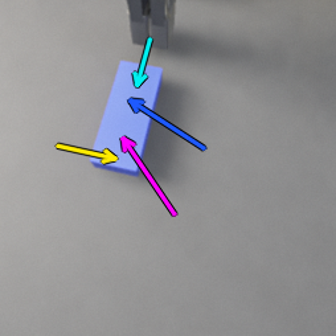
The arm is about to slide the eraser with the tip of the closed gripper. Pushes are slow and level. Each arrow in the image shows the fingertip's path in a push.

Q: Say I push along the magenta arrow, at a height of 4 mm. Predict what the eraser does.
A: It slides, and turns clockwise by about 40° (seen from above).

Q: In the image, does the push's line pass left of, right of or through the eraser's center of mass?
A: Left of it

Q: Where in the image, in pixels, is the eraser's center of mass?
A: [129, 116]

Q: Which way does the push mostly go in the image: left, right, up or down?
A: up
